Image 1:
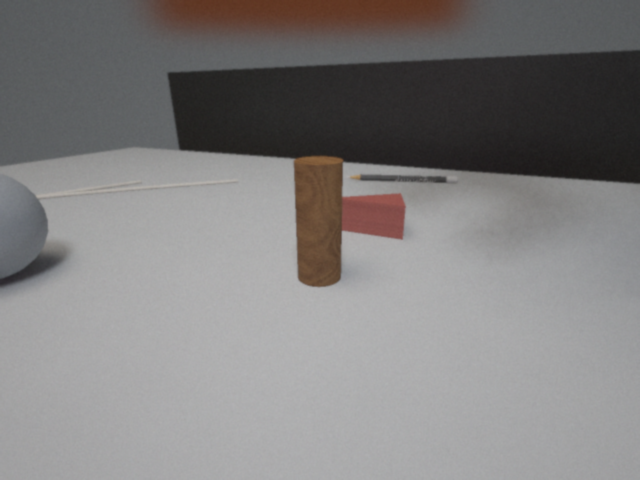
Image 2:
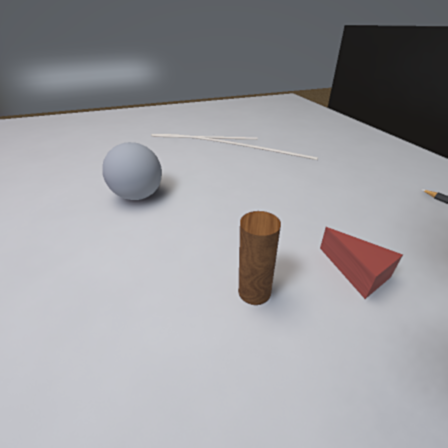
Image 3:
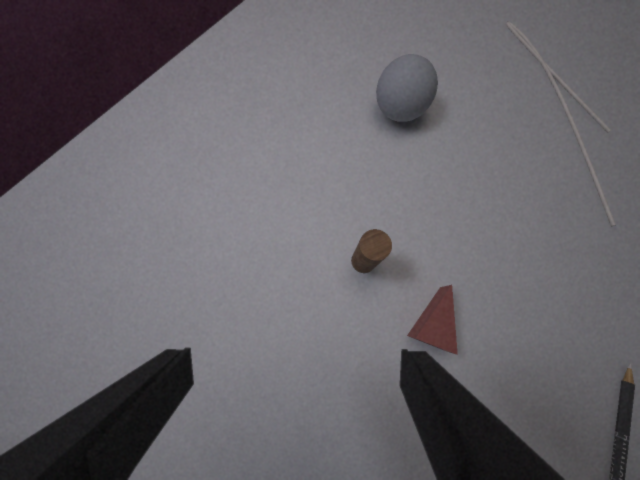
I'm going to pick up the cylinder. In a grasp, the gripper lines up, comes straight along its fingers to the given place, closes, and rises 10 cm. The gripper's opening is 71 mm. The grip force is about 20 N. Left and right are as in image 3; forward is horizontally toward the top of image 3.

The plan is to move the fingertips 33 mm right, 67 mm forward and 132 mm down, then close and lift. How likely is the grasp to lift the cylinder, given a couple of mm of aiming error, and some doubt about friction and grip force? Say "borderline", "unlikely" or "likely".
borderline
